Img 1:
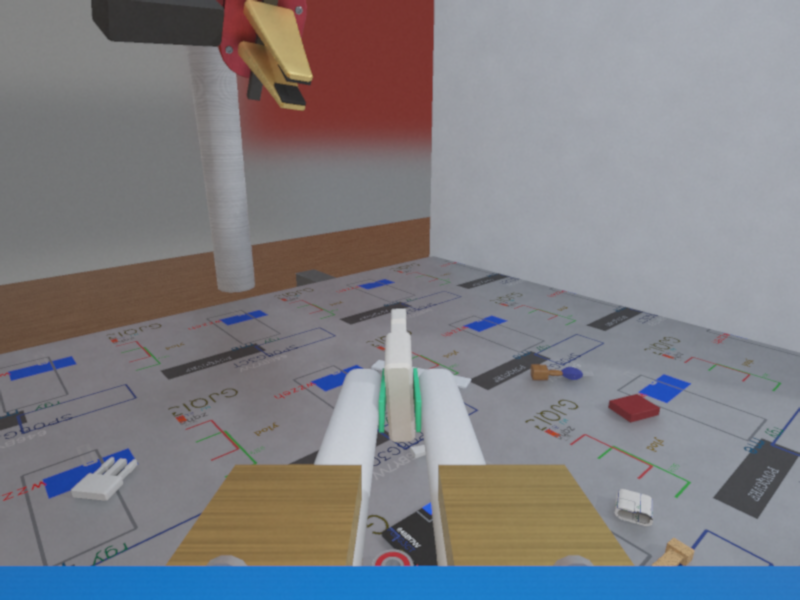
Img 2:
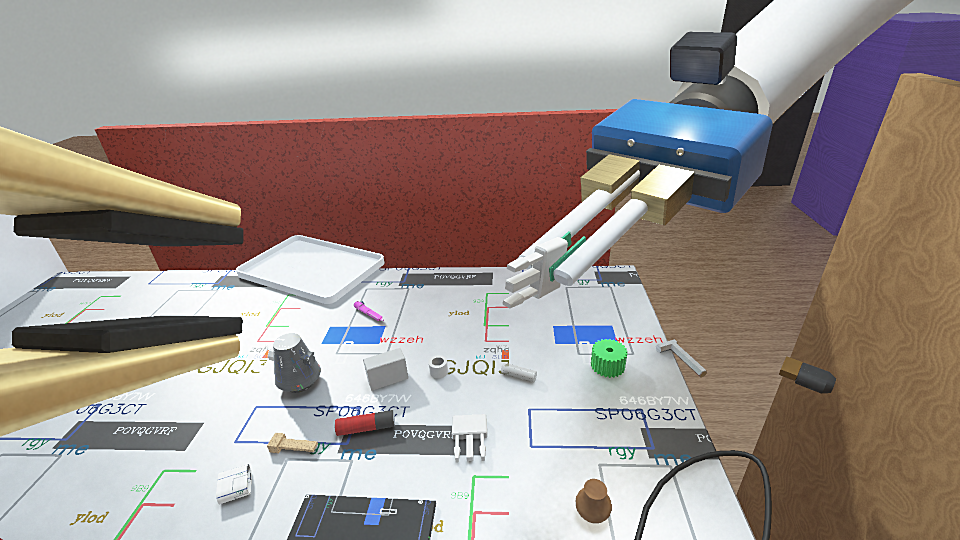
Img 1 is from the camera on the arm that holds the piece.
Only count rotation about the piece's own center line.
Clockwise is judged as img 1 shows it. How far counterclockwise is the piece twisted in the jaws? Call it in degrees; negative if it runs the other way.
3

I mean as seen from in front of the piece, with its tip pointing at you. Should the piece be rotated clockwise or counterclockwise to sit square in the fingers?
Counterclockwise

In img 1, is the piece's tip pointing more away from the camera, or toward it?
Away
